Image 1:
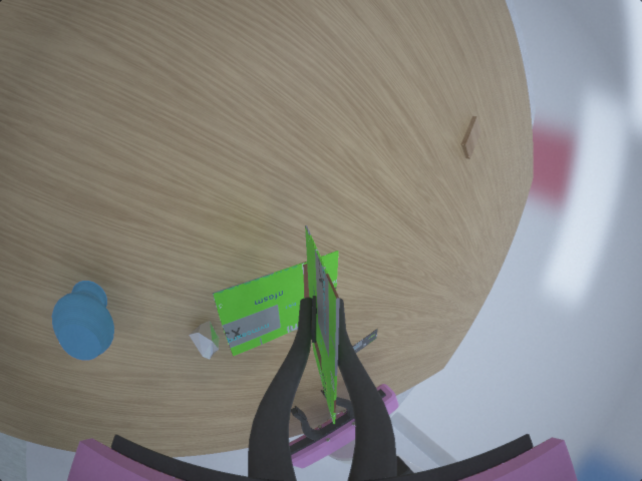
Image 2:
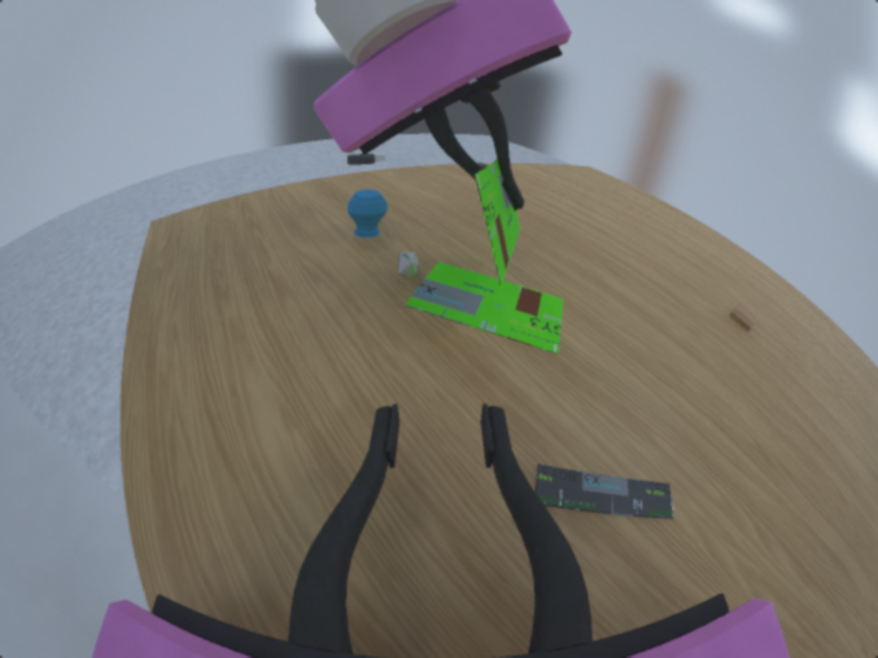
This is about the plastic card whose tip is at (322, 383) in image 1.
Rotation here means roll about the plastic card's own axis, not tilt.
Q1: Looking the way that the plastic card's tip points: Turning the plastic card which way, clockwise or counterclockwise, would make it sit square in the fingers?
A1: Clockwise
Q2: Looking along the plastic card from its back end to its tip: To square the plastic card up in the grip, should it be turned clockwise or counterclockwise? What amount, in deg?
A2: 12 degrees clockwise
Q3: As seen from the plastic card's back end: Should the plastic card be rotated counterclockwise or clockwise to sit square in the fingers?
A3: Clockwise
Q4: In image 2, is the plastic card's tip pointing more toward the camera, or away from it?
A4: Toward
